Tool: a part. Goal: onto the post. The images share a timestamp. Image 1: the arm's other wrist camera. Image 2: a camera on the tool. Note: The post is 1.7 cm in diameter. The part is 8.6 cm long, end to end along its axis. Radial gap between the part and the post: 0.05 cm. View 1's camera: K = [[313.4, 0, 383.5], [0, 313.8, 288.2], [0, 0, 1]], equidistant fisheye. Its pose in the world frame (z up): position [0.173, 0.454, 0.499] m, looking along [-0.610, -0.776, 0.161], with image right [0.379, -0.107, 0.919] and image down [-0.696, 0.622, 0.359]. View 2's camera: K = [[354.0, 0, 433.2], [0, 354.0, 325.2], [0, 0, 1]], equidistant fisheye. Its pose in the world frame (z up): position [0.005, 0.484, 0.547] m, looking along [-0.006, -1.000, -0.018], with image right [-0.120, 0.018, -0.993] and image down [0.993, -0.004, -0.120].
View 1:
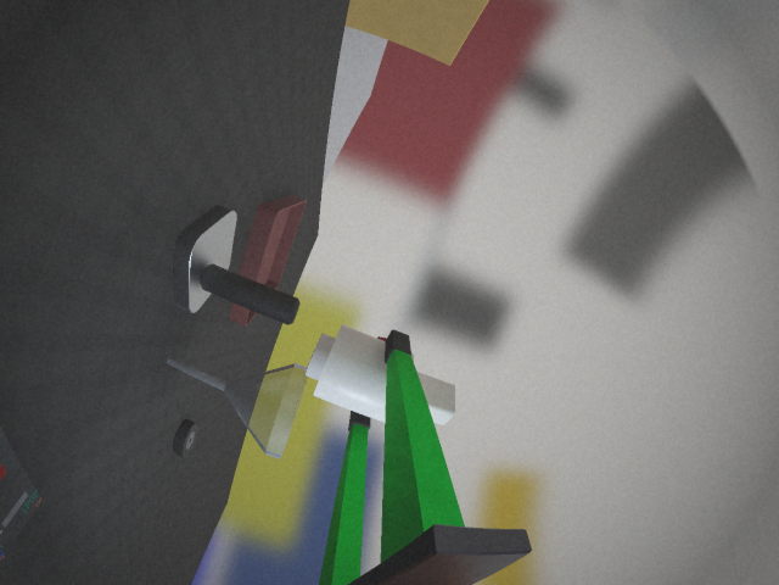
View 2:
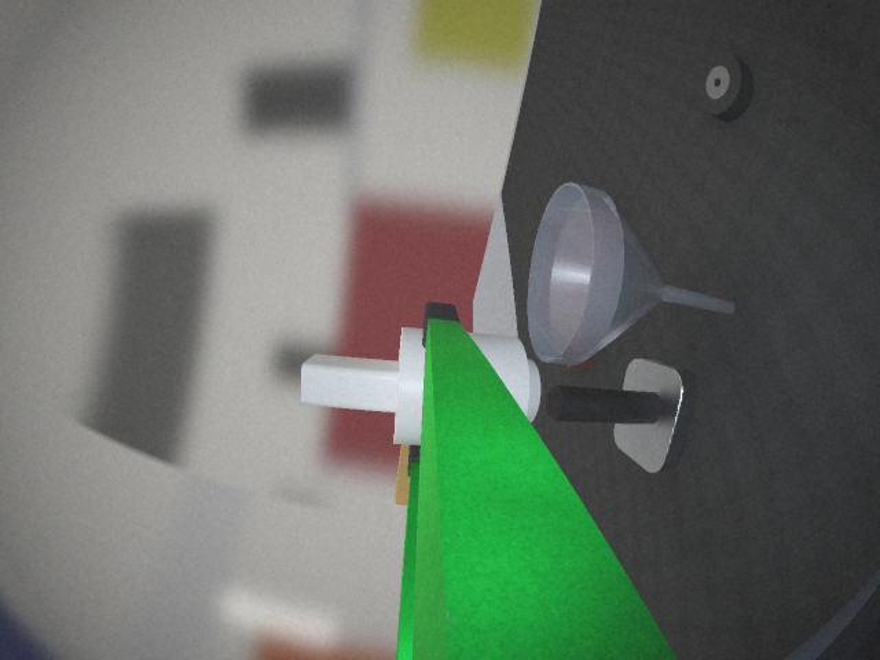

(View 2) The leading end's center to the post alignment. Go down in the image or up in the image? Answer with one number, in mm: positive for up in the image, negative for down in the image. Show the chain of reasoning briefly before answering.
Leading end at [527, 392], post at [550, 402]
Gap along the axis ≈ 18.0 mm
Pushed straight on, it lands at [568, 395]
Its miss has a component of 8.4 px up in the image
Scale that way ≈ 2.26 px/mm
Offset = 8.4 / 2.26 = 3.7 mm
So: -3.7
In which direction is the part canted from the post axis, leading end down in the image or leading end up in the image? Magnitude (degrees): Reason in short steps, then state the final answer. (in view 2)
Leading end at [527, 392]
50 mm back along its center line: [402, 385]
If it were straight, that would be at [403, 379]
The difference has a component of 6.8 px down in the image
At about 2.59 px/mm, that's 6.8 / 2.59 = 2.6 mm
Its back end leans asin(2.6 / 50) = 3° that way, so its leading end points up in the image
So: 3 deg up
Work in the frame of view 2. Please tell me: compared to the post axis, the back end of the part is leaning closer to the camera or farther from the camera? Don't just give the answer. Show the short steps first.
If it were straight, the part would be seen about 73° from end-on
It's seen about 68° from end-on
Its back end leans 73 - 68 = 5° closer to the camera, so its leading end points farther from the camera
So: closer
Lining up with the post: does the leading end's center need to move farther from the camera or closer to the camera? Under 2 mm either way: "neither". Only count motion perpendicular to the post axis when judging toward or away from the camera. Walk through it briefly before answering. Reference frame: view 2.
View 2: leading end at [527, 392], post at [550, 402]
View 1: leading end at [314, 354], post at [296, 313]
Let g be the gap along the axis, d the offset away from view 2's camera, and s the offset downward in view 2
s ≈ -3.7 mm
In view 2 it looks 9.7 mm out along the axis: 0.93 g + 0.36 d = 9.7
In view 1 it looks 18.4 mm across the axis (down is positive): -0.84 d - 0.53 s = 18.4
Solving: g = 18.0 mm, d = -19.6 mm
So: farther
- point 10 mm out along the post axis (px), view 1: [312, 319]
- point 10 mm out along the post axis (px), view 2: [530, 401]
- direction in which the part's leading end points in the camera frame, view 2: [0.99, 0.08, 0.11]
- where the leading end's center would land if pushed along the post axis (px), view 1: [284, 342]
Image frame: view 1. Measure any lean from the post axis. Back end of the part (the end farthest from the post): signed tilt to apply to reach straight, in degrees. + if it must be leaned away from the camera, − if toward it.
5°
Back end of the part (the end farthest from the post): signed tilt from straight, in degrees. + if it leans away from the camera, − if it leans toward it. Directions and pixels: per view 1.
-5°
